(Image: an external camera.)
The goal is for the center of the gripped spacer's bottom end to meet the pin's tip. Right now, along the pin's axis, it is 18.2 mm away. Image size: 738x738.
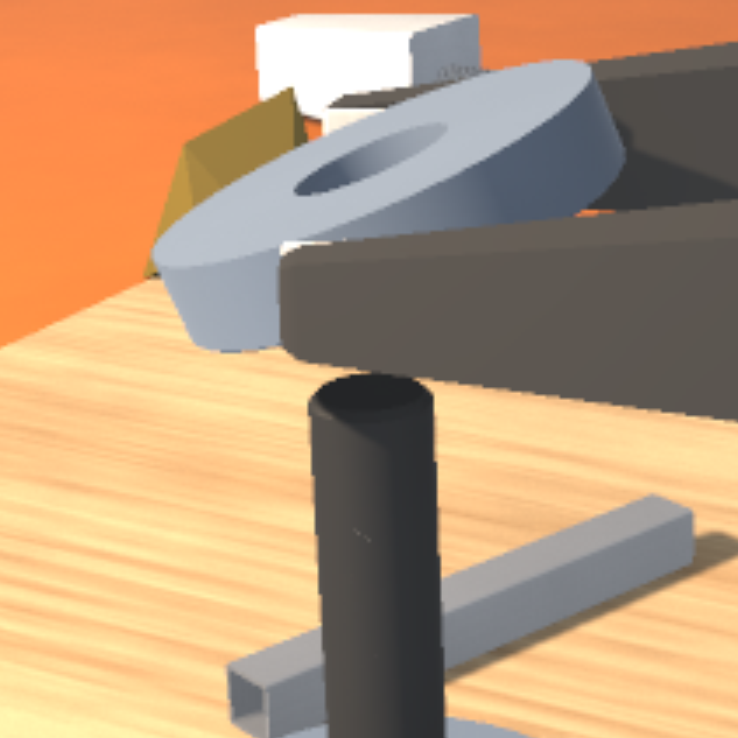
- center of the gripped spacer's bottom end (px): (407, 242)
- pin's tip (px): (370, 391)
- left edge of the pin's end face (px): (316, 393)
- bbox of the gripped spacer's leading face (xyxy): [191, 142, 626, 354]
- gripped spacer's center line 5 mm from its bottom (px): (389, 200)
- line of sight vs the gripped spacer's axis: 77°
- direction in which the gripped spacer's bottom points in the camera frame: [0.37, 0.87, 0.32]
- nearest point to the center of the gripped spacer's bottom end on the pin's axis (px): (362, 233)
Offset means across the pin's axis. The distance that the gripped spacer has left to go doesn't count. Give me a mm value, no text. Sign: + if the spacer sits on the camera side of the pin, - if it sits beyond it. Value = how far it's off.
4
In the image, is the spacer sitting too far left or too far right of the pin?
Right
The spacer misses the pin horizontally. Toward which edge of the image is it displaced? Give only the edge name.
right
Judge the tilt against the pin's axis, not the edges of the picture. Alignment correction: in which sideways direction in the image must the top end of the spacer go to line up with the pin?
Right
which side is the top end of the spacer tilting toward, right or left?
left
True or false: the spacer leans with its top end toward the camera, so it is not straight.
False
